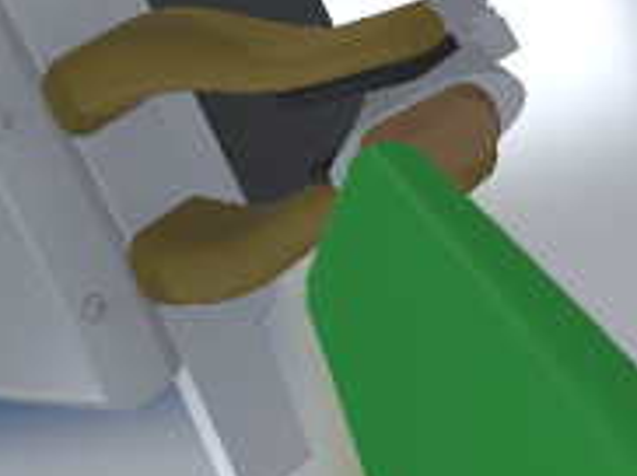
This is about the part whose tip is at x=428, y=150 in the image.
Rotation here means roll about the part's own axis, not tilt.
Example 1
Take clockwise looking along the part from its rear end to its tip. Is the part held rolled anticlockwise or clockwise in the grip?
Clockwise
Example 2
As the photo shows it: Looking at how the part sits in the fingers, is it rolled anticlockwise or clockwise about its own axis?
Anticlockwise
